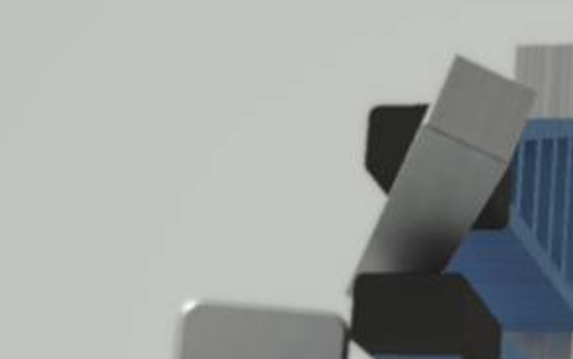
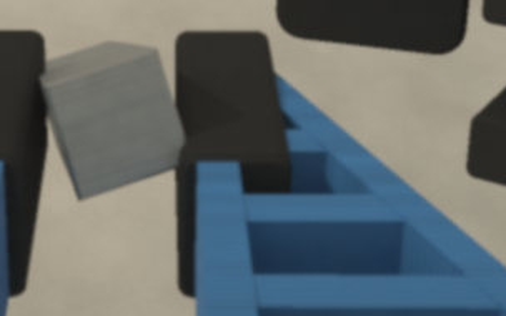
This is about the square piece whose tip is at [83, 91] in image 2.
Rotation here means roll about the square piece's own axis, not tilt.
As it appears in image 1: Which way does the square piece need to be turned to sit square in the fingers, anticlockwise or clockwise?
anticlockwise
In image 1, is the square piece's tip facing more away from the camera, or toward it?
toward
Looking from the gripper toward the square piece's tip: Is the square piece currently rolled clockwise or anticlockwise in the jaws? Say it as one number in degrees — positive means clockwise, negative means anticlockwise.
-18
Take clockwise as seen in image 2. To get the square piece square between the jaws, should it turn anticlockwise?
no
